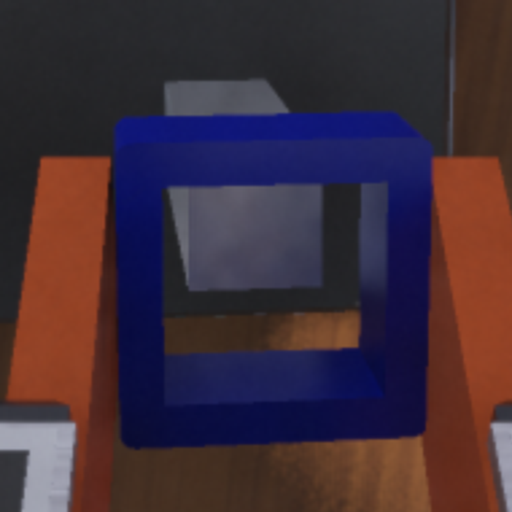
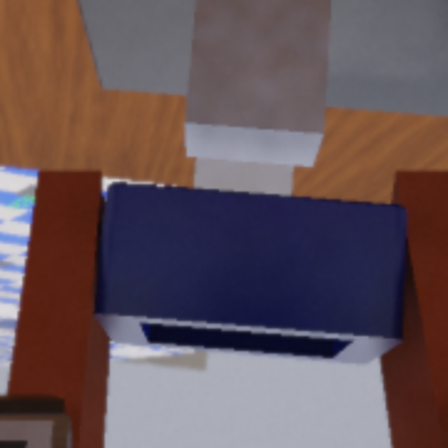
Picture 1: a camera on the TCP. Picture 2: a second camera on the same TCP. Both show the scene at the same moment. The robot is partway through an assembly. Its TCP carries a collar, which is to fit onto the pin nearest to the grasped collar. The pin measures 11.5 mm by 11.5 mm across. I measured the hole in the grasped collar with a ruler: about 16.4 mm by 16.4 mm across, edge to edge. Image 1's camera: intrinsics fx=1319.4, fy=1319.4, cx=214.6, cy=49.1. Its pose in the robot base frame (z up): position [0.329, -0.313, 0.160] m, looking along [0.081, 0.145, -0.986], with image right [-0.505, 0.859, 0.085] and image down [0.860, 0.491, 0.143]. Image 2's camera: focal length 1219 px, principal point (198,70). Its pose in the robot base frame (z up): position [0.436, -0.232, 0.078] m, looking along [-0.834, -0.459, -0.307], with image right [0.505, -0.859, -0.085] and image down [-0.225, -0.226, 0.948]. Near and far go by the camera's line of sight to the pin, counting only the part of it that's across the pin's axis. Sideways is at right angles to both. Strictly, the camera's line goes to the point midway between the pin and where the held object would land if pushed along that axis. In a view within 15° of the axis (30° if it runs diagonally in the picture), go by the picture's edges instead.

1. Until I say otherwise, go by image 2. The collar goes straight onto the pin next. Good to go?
Yes. It's lined up and straight, so slide it straight on.
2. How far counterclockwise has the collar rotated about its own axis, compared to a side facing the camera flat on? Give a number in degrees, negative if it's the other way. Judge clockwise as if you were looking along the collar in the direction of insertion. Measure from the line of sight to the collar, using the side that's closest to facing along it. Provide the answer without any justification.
-1
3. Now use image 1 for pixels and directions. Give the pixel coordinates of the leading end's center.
(259,253)
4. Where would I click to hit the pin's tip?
(255,223)
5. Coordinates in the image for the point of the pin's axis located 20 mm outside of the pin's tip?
(288,301)
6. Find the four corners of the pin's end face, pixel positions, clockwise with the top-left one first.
(187,159), (322,156), (321,286), (189,290)
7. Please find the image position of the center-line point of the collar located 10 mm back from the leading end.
(275,294)
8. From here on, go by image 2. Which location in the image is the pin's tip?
(251,145)
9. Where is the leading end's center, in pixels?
(251,221)
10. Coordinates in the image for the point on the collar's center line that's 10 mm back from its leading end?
(243,340)
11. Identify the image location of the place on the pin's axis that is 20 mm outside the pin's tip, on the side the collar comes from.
(234,381)
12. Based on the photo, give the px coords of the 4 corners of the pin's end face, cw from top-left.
(184,122), (324,134), (312,166), (186,156)
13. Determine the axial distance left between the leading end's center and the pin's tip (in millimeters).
6.7 mm
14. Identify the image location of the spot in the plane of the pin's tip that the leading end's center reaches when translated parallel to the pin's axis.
(257,144)
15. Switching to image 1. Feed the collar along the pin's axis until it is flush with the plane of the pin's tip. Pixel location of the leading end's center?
(250,230)
